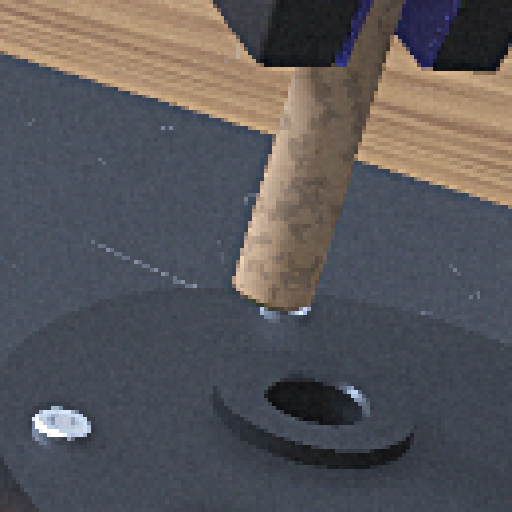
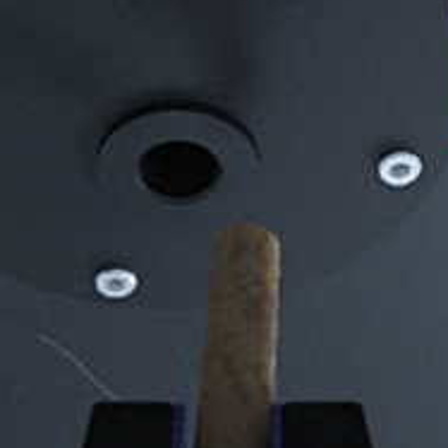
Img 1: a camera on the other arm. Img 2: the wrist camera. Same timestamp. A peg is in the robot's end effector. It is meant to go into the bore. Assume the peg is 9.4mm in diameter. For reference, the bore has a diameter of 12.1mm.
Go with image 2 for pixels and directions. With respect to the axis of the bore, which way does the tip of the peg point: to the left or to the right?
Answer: right
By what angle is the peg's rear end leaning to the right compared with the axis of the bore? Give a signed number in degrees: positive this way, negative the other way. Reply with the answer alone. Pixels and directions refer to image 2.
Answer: -5
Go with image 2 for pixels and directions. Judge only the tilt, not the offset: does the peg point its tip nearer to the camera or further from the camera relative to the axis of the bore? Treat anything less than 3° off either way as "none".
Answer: none
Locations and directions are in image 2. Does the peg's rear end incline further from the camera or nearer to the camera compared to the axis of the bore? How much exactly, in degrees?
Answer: further, 1°
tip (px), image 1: (270, 299)
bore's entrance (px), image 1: (315, 398)
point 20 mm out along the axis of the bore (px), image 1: (353, 249)
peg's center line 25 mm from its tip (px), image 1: (331, 95)
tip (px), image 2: (246, 241)
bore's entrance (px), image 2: (178, 173)
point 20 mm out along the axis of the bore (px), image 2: (176, 275)
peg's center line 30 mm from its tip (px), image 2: (233, 430)
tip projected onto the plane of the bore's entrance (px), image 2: (243, 171)
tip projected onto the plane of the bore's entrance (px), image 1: (246, 404)
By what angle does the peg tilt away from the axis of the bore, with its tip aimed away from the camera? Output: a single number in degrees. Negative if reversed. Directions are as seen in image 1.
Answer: -4
